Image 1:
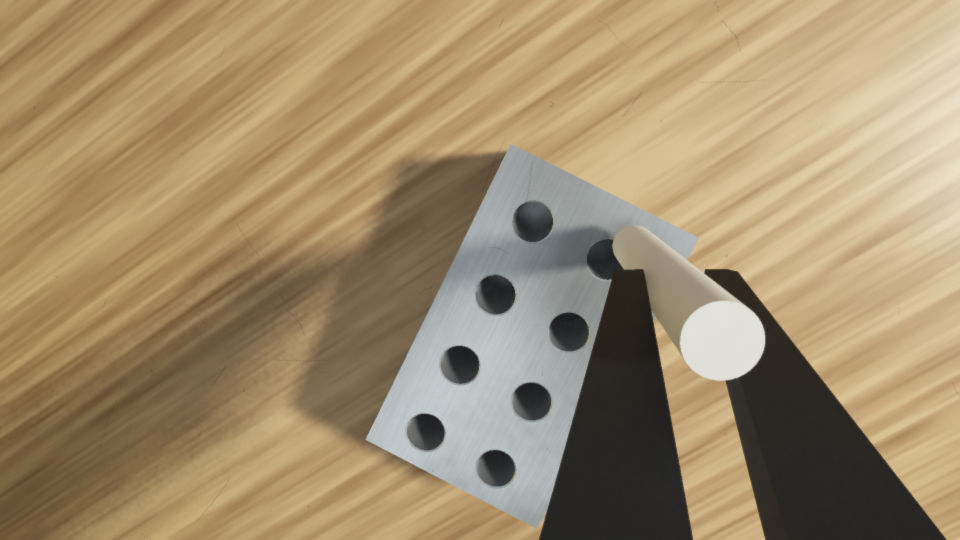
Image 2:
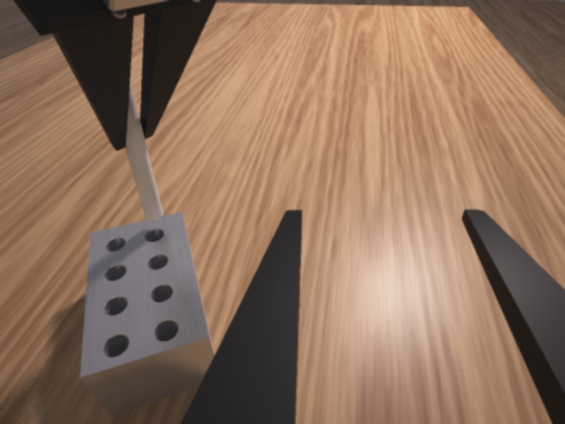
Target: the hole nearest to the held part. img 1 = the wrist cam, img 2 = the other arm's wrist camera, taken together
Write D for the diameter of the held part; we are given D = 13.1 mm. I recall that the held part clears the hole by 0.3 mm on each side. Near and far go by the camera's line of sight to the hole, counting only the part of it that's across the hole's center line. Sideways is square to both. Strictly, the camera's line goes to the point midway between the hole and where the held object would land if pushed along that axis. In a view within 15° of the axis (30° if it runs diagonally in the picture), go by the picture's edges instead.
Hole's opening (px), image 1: (607, 259)
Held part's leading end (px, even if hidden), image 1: (633, 245)
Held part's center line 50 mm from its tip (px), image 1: (661, 276)
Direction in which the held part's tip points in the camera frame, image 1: [0.09, -0.18, 0.98]
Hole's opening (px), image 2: (154, 235)
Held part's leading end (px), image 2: (154, 215)
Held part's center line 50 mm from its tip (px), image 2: (139, 159)
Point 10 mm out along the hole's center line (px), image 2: (151, 225)
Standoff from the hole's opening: 11.6 mm
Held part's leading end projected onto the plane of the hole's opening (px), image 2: (158, 226)
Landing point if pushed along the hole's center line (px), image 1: (629, 241)
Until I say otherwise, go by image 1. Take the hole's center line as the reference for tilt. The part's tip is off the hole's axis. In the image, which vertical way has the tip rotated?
Up
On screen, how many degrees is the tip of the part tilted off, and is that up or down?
2°, up
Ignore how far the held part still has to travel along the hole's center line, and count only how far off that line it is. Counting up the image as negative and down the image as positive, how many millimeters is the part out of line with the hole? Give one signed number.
-6.1 mm
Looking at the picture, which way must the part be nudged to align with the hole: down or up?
Down
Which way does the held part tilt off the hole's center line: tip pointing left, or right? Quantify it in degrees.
Left, 1°
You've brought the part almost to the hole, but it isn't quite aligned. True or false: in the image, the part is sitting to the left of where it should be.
False
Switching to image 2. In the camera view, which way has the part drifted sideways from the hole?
To the right
